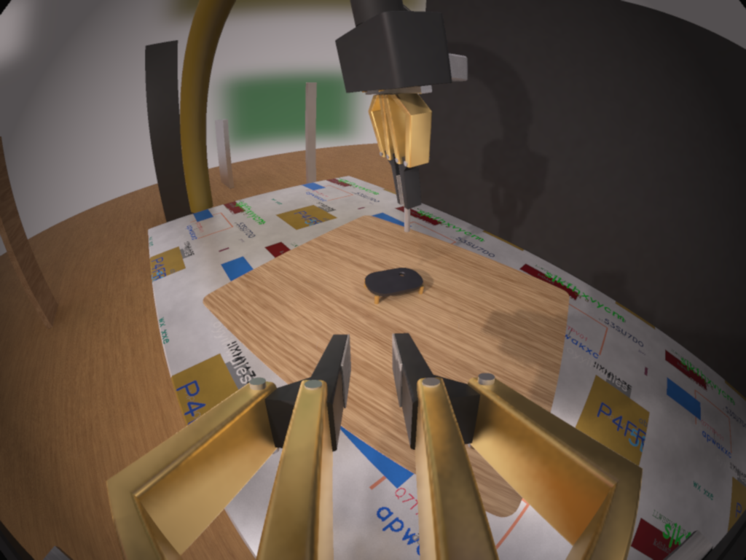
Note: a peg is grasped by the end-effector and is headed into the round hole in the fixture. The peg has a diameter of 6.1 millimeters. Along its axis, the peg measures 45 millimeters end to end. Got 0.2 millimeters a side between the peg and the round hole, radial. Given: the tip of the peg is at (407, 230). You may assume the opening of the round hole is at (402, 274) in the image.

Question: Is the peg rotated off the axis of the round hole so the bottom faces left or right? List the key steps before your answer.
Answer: Bottom at (407, 230)
20 mm back along its center line: (407, 213)
If it were straight, that would be at (409, 213)
The difference has a component of 1.9 px left
At about 0.98 px/mm, that's 1.9 / 0.98 = 1.9 mm
Its back end leans asin(1.9 / 20) = 5° that way, so its bottom points right
Answer: Right
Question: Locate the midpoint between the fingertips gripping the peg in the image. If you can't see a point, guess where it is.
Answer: (409, 203)
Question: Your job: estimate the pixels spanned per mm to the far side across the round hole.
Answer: 0.5
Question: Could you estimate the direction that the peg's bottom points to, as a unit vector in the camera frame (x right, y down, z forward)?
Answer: [0.05, 0.77, 0.63]
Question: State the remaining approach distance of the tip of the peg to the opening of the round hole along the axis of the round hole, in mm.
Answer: 54.8 mm
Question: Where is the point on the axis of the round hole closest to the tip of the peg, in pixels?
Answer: (407, 230)
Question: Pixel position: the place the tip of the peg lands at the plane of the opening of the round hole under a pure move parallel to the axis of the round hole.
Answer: (401, 273)
